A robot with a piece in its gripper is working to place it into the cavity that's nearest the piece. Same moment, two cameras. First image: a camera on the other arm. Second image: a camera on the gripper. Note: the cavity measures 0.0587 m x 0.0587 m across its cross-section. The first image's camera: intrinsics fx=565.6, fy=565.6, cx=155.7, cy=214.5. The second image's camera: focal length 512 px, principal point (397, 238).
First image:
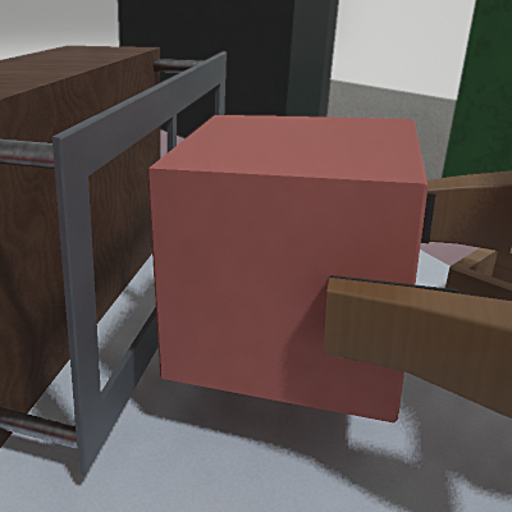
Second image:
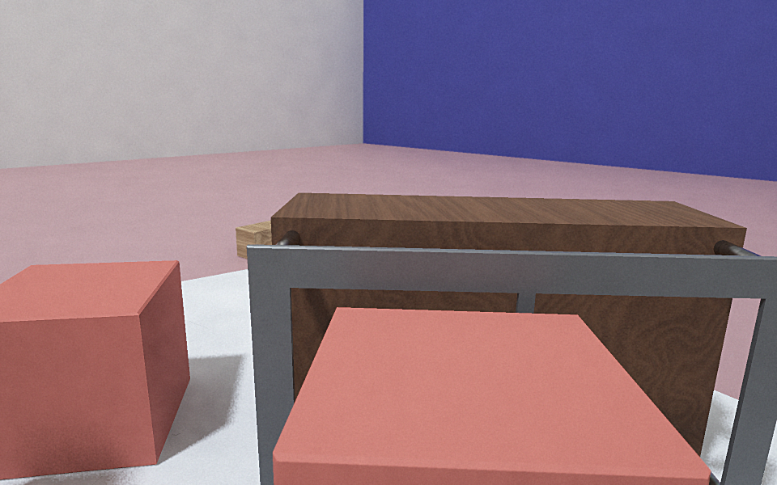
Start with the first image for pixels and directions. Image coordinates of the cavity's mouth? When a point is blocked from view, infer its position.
(140, 246)

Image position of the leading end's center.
(188, 234)

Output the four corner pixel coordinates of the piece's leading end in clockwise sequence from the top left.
(147, 170), (212, 117), (215, 277), (160, 374)

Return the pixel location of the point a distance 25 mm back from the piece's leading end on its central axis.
(276, 243)

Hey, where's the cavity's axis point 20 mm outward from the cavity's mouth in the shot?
(212, 256)

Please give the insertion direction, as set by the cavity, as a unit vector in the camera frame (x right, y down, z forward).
[-0.95, -0.11, 0.30]

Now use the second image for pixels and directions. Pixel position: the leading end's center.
(451, 417)

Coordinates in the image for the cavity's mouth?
(401, 392)

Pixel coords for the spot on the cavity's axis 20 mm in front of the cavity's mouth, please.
(401, 439)

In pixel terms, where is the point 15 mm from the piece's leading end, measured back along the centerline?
(455, 454)

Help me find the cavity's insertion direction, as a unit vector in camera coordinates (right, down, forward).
[0.01, -0.26, 0.97]

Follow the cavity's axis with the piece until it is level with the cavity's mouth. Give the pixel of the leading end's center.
(447, 395)

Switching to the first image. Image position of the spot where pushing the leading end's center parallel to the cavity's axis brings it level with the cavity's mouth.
(155, 230)

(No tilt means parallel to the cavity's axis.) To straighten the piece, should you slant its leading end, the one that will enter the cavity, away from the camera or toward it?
toward

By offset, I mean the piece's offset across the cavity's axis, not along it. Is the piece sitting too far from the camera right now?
Yes

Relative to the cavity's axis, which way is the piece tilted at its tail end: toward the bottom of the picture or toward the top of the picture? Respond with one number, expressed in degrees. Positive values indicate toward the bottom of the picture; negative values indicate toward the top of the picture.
-2

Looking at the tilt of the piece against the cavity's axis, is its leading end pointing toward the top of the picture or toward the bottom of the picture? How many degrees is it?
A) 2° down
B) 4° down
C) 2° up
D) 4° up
A

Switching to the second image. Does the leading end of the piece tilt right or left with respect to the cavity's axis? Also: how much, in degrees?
1° right
